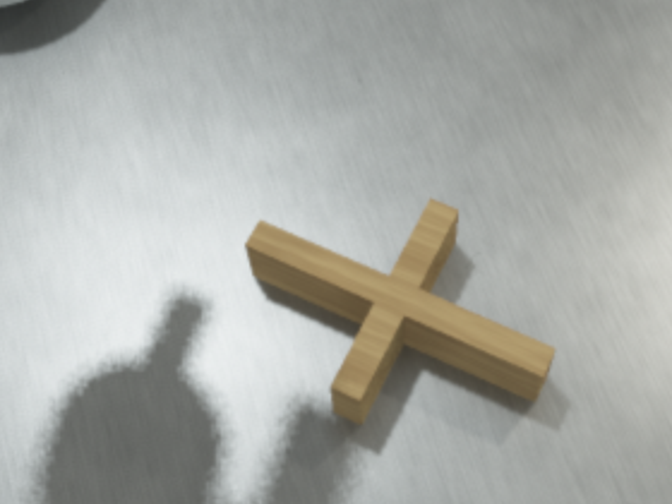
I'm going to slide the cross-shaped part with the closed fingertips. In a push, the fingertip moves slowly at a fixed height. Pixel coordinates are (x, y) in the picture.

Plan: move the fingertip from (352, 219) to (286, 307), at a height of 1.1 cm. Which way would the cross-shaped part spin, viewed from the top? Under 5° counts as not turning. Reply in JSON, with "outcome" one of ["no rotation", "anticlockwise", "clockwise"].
{"outcome": "anticlockwise"}
